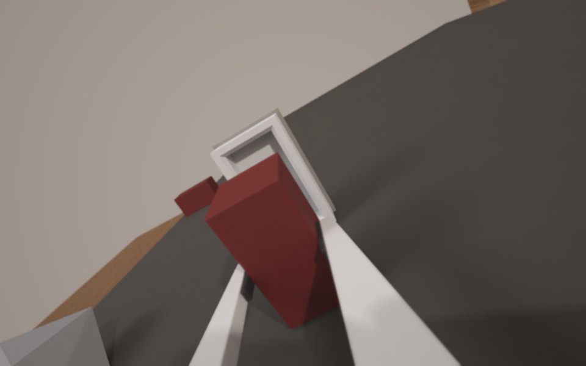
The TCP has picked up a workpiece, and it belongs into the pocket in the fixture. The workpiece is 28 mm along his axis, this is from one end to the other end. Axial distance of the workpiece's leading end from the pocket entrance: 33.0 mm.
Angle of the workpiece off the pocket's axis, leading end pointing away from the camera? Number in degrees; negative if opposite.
-5
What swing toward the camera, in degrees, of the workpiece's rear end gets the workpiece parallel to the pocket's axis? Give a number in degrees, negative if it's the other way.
5
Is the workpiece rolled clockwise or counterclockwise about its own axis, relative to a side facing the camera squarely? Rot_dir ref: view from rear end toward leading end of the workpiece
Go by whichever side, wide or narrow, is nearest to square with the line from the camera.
counterclockwise
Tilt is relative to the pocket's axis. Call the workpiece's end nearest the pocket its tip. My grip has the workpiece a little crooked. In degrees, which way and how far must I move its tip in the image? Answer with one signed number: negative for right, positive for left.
-2°
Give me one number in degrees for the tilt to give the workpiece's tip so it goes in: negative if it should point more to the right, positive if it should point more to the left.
-2°
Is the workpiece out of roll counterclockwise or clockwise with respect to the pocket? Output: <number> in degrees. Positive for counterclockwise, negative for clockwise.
0
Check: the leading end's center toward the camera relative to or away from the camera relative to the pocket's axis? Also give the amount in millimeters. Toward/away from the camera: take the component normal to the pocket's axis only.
2.3 mm away
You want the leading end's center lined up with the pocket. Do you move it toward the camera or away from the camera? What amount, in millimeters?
2.3 mm toward
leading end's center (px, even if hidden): (283,219)
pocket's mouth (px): (275,188)
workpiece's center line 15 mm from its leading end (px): (284,239)
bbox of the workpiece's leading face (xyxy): [221, 152, 338, 276]
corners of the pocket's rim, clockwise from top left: (224,157), (270,130), (322,217), (279,240)
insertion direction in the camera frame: [-0.02, -0.29, 0.96]
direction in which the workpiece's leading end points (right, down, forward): [-0.06, -0.37, 0.93]
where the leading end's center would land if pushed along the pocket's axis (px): (283,193)
